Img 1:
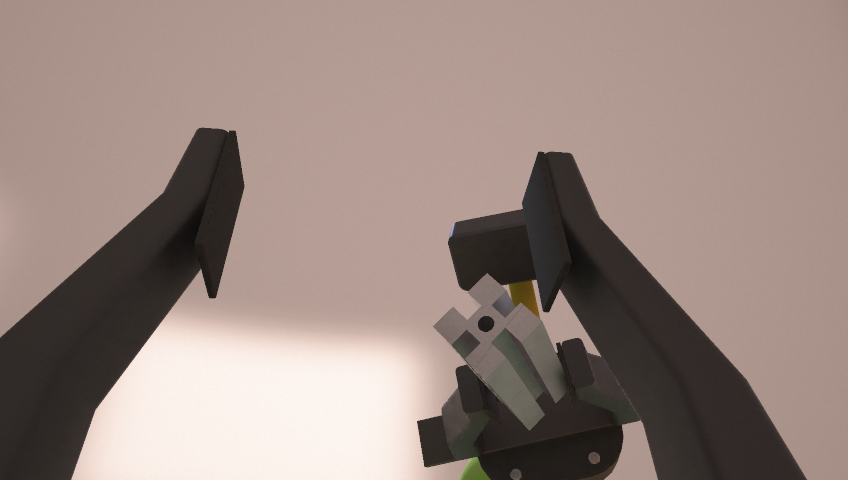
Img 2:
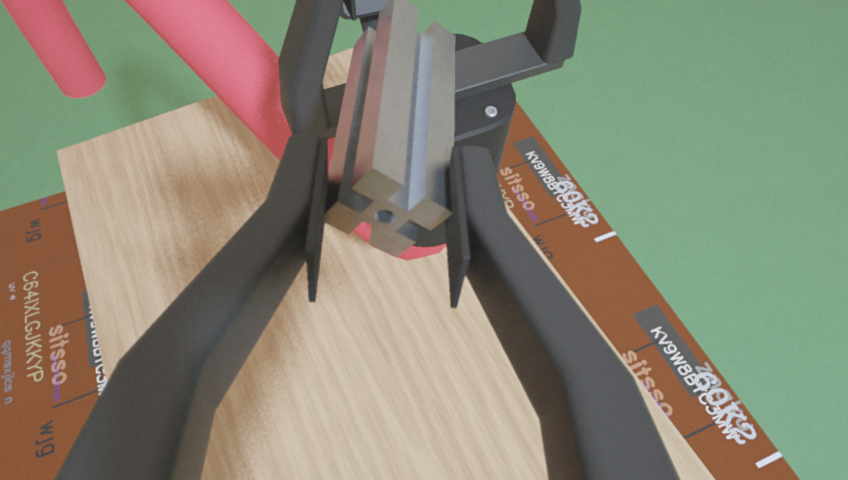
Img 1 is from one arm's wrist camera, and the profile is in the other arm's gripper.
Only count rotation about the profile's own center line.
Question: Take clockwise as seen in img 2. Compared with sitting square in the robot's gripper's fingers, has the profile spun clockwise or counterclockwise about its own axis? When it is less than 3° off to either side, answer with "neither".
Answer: Clockwise
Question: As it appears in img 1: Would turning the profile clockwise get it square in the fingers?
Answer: Yes
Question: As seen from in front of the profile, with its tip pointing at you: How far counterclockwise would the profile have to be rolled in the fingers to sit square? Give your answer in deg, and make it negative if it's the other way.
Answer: -32
